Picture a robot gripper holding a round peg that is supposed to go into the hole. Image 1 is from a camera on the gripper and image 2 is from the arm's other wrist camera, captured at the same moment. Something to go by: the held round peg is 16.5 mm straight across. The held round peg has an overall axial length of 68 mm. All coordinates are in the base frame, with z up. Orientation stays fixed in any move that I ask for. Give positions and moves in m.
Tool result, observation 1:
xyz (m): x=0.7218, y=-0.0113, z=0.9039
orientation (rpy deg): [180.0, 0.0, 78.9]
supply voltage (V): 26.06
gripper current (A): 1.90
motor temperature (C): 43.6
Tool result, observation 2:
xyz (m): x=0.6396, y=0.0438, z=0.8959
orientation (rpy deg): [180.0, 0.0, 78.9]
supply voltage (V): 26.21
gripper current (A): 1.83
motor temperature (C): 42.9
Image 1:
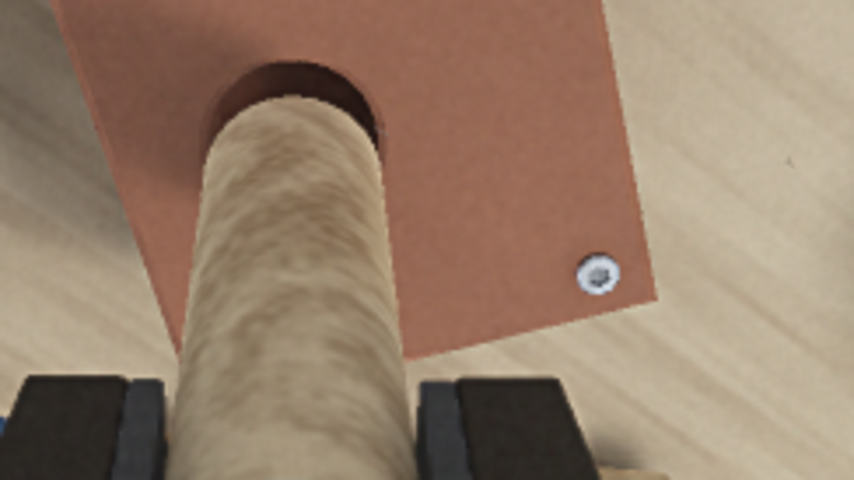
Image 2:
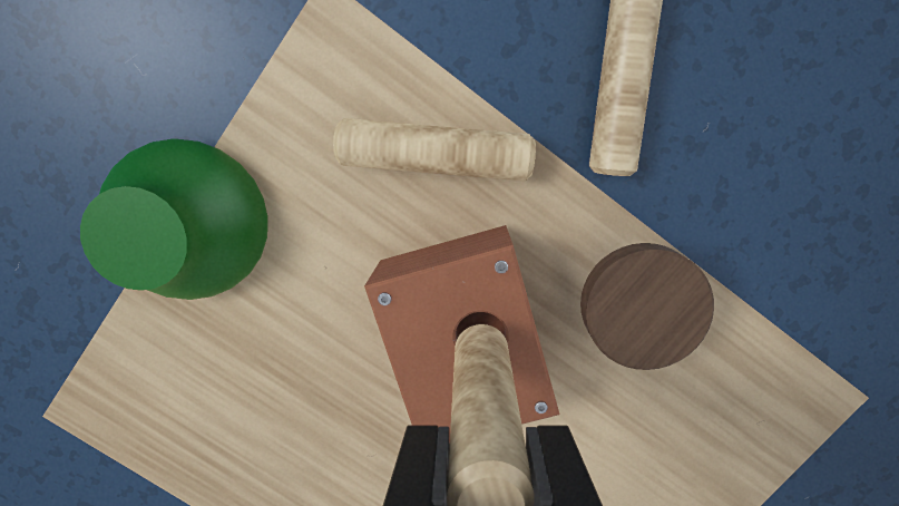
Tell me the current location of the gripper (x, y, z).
x=0.6396, y=0.0438, z=0.8959

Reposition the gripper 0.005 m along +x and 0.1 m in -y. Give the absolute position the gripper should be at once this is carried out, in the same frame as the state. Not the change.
x=0.6446, y=-0.0562, z=0.8959
